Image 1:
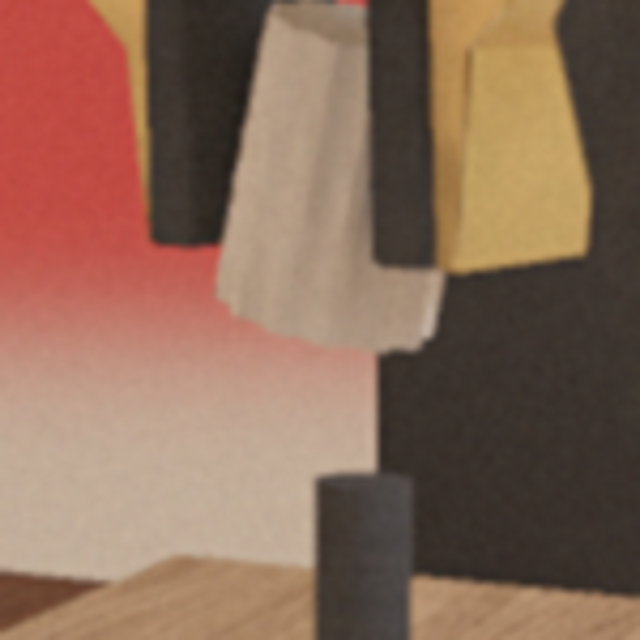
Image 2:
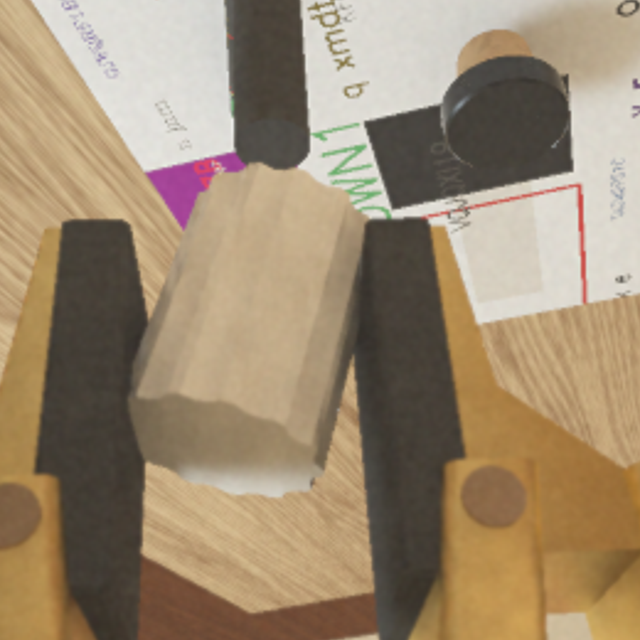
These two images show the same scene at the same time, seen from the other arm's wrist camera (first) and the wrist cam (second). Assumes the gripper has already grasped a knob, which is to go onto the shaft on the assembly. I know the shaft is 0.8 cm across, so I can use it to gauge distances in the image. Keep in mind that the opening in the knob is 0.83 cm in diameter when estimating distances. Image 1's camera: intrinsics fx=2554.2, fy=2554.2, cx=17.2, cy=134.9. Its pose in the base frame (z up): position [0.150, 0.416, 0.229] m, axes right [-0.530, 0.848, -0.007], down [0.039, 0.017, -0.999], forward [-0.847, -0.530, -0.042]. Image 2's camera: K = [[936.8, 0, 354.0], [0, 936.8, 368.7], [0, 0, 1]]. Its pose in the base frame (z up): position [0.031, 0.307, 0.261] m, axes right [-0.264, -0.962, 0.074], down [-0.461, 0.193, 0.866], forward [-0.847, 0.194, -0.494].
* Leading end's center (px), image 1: (322, 311)
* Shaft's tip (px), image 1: (362, 480)
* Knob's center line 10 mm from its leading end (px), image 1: (346, 193)
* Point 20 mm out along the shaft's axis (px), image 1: (362, 234)
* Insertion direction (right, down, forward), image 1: [0.01, 1.00, 0.04]
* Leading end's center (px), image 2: (287, 230)
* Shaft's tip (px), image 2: (272, 146)
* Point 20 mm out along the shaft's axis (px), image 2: (279, 305)
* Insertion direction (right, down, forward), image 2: [-0.07, -0.87, 0.49]
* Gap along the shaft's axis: 14 mm
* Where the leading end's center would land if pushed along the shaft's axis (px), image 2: (281, 121)
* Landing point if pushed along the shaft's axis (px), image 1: (322, 483)
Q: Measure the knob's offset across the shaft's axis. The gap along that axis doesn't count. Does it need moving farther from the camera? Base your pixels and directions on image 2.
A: Yes.
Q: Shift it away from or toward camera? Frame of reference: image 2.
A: Away
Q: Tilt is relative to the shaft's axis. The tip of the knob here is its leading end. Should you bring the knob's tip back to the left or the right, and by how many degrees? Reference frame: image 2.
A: The left, 16°
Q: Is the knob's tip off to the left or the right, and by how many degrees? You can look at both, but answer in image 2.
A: The right, 16°
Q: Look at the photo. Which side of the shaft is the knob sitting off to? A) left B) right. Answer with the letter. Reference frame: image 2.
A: B
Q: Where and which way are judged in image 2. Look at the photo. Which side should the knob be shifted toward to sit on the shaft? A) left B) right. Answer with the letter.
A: A
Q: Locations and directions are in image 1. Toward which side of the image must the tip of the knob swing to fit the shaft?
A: Right
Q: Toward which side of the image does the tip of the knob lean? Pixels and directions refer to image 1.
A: Left
